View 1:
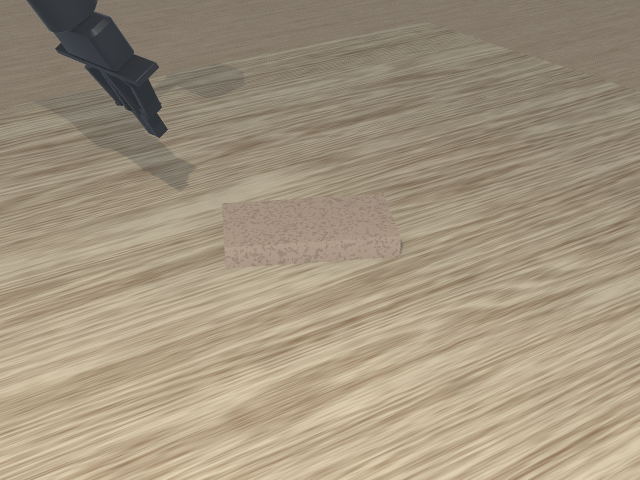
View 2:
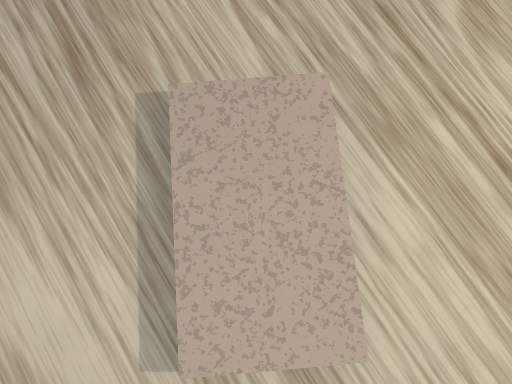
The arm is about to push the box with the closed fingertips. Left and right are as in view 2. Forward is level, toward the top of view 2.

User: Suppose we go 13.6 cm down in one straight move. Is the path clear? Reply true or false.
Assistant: false
